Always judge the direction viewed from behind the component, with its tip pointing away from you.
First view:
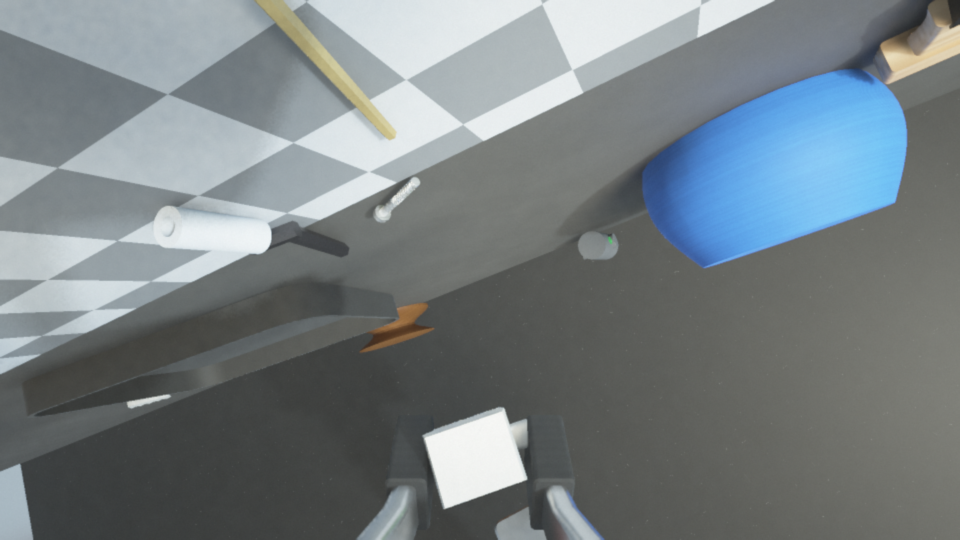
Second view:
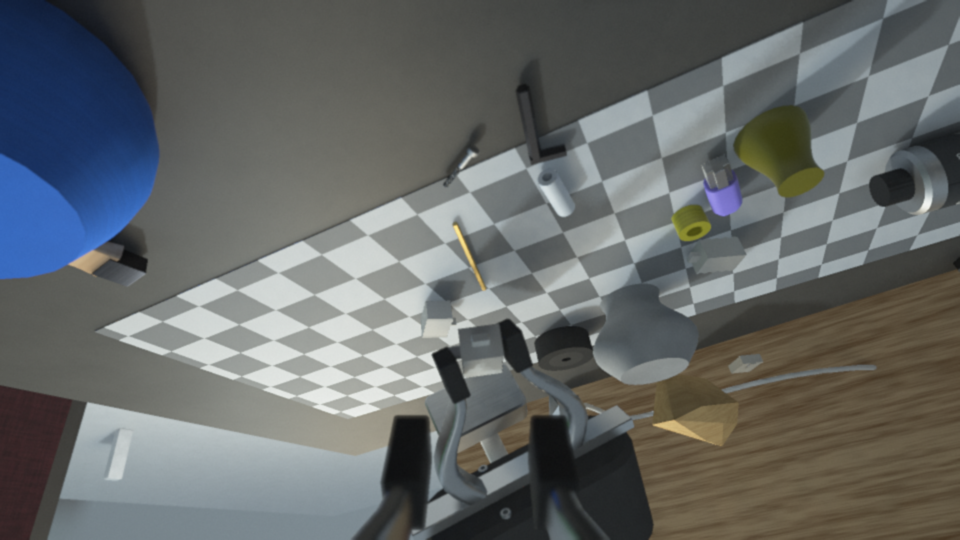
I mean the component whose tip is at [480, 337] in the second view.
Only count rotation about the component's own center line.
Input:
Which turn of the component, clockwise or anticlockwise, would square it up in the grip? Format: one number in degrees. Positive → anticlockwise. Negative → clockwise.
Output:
-18.2
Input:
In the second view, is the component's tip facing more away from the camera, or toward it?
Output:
toward
